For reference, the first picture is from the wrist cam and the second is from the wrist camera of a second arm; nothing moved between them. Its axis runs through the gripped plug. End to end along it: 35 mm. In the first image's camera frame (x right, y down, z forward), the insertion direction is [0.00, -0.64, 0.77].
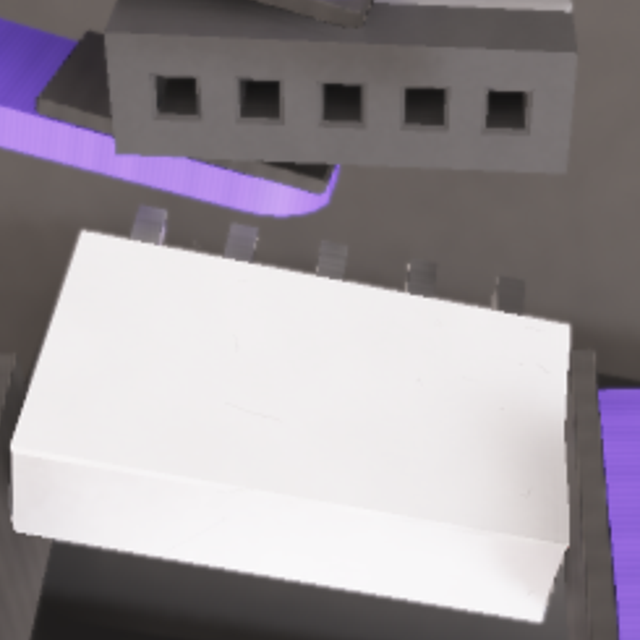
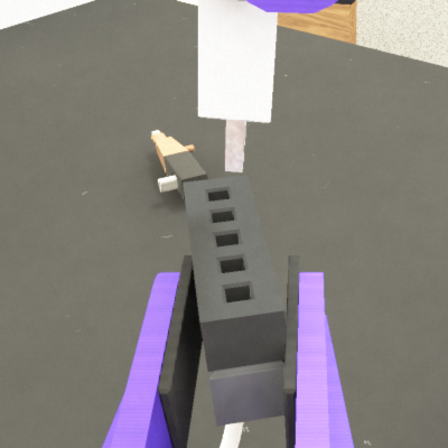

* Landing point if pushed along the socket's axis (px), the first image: [345, 144]
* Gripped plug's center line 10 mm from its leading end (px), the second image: [241, 53]

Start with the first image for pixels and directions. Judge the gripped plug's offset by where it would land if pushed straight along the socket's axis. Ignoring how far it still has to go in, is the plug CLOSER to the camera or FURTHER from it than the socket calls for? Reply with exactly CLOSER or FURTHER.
FURTHER

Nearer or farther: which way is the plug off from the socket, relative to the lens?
Farther
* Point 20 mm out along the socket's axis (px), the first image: [329, 206]

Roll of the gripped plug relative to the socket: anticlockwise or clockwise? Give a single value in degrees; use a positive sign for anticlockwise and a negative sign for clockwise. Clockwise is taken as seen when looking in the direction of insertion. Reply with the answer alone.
-9
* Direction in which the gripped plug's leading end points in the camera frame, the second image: [-0.10, 0.76, 0.64]
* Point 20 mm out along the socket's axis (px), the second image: [213, 128]

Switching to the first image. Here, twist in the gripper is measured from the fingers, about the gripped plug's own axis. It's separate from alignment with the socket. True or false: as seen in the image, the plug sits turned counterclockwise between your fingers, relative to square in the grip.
False

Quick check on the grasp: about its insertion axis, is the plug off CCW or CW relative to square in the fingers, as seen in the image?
CW

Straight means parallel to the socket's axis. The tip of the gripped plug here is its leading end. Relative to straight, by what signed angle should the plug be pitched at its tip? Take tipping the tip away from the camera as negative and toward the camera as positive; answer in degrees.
-7°

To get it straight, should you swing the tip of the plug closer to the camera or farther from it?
farther
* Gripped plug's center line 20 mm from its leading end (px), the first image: [308, 406]
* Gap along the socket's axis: 21.0 mm

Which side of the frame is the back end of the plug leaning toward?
Left

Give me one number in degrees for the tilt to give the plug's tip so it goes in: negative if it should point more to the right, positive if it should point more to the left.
+2°
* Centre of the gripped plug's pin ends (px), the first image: [333, 253]
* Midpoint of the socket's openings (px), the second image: [227, 238]
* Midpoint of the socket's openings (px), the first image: [341, 105]
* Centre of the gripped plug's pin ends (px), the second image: [239, 118]
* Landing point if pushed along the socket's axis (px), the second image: [250, 234]

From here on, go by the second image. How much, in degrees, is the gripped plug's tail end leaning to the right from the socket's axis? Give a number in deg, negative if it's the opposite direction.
7
